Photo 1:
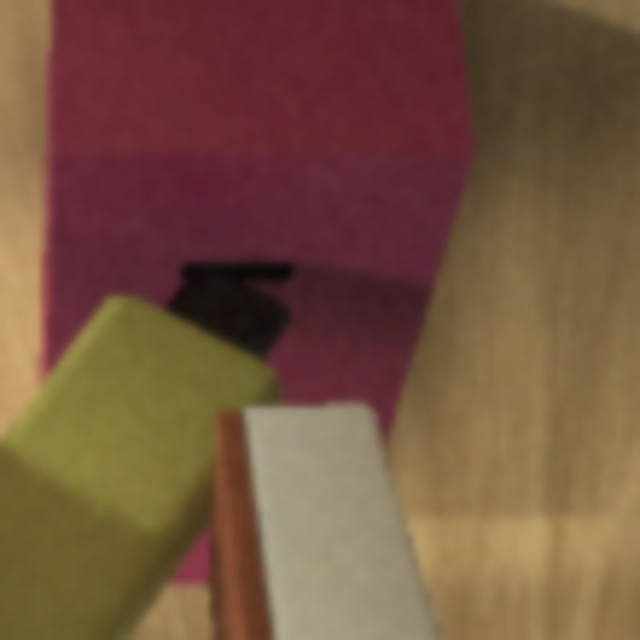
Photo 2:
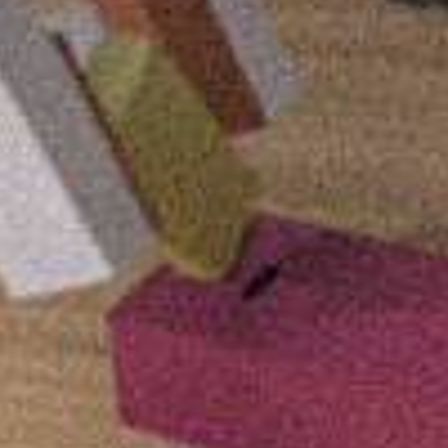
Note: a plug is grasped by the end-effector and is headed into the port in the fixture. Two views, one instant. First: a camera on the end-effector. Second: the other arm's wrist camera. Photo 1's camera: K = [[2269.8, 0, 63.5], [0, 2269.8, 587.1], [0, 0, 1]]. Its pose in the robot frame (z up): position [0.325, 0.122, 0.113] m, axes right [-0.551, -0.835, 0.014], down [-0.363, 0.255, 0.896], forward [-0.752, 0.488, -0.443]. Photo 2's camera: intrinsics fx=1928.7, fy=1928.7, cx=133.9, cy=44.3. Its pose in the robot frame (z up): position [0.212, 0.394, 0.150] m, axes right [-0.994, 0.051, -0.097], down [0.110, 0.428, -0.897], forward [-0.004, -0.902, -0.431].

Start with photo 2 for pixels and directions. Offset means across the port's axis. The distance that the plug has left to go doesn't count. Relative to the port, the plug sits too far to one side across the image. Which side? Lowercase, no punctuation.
left
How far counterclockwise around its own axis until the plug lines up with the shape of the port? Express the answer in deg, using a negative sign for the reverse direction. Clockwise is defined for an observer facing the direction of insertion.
-1
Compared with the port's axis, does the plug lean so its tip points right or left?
right
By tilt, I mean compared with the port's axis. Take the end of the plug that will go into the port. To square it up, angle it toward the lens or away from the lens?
Toward the lens
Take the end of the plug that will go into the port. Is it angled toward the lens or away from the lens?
Away from the lens
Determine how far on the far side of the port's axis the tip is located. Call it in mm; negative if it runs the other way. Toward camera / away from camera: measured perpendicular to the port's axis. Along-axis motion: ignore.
1.6
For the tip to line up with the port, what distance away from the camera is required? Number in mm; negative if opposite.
-1.6
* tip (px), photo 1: x=244, y=292
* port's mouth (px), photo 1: x=236, y=271
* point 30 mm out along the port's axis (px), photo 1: x=257, y=634
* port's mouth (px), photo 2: x=260, y=282
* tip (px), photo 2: x=238, y=250
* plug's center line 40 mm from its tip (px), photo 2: x=110, y=88
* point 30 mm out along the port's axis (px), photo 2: x=243, y=69
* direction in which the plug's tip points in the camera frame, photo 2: [0.39, 0.53, 0.75]
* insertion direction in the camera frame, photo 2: [0.10, 0.90, 0.43]
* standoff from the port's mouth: 3.9 mm
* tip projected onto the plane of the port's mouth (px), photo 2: x=240, y=276
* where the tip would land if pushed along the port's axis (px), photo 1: x=241, y=248
